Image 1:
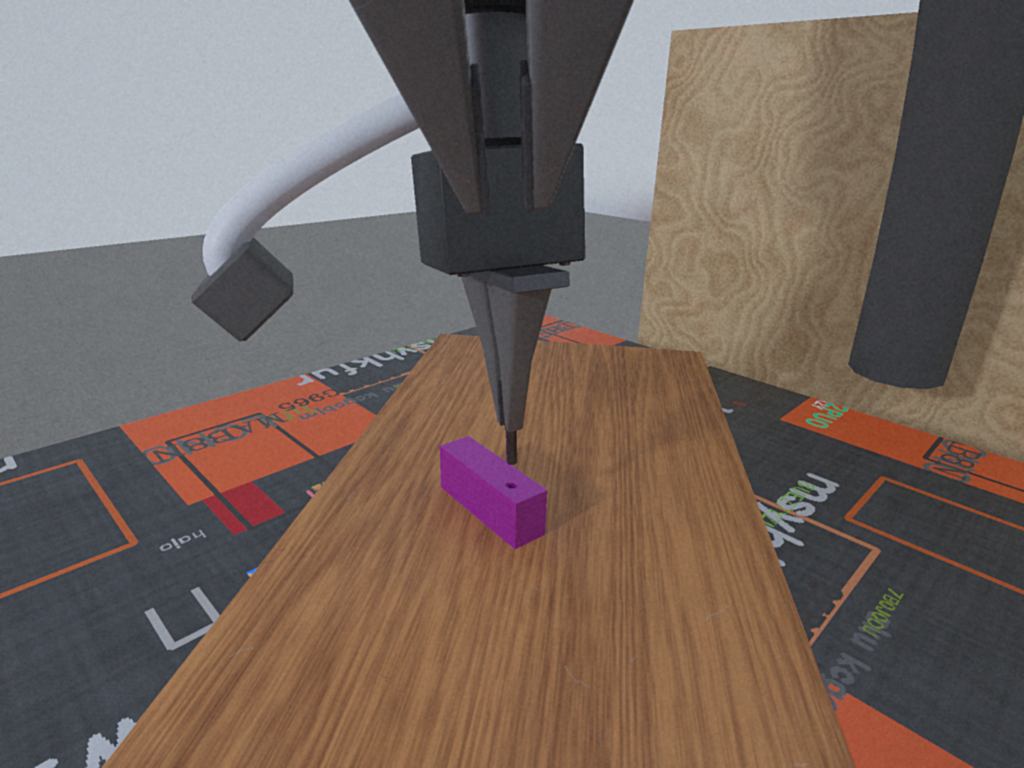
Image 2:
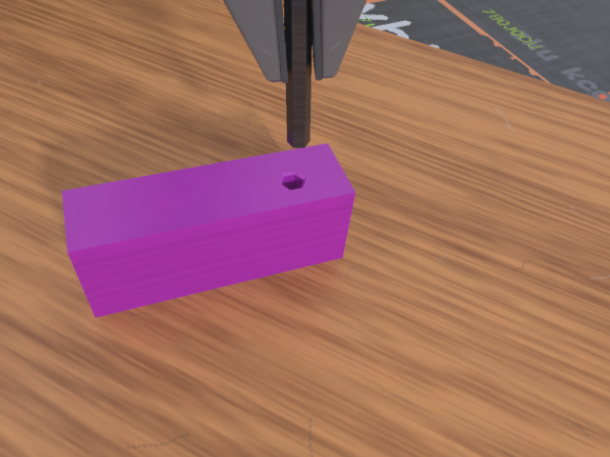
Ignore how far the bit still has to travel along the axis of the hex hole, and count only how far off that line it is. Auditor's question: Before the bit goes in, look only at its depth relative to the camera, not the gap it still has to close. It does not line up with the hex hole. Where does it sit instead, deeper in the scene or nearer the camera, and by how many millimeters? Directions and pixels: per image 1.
Nearer the camera, 1 mm
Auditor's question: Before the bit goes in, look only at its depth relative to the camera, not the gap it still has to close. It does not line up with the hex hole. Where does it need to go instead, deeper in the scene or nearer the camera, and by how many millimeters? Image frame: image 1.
Deeper in the scene, 1 mm
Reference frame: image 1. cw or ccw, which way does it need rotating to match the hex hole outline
ccw
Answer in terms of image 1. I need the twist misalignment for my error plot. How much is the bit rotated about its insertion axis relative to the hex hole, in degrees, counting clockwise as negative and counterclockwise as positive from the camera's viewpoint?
-16°
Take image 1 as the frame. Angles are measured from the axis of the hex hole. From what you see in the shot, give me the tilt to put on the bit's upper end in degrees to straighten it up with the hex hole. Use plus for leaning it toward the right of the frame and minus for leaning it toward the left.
3°
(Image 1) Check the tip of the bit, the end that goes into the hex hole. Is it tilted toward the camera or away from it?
Toward the camera
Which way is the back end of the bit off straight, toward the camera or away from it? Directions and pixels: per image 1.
Away from the camera, by 3°.
